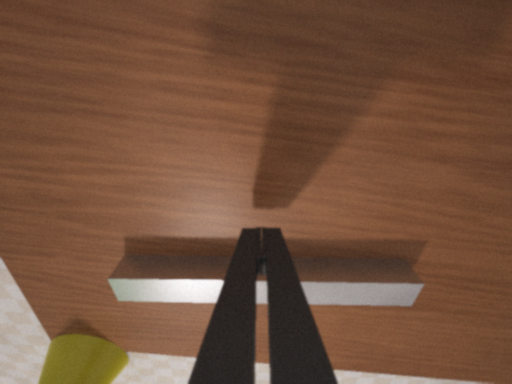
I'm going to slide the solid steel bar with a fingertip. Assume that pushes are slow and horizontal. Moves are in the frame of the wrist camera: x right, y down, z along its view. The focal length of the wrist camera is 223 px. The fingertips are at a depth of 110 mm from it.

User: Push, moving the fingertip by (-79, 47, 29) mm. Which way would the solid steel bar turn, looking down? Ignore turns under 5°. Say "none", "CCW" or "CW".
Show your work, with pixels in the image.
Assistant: The push goes from (261, 235) to (132, 302).
In the image, it goes mostly left.
The center of mass is at (264, 279). Projected to the push's height, it's at (264, 286).
The push's line passes above the center of mass.
Pushing left, above the center of mass, turns it counterclockwise.
Answer: CCW

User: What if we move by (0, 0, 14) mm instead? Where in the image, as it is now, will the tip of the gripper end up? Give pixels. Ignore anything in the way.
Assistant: (260, 230)
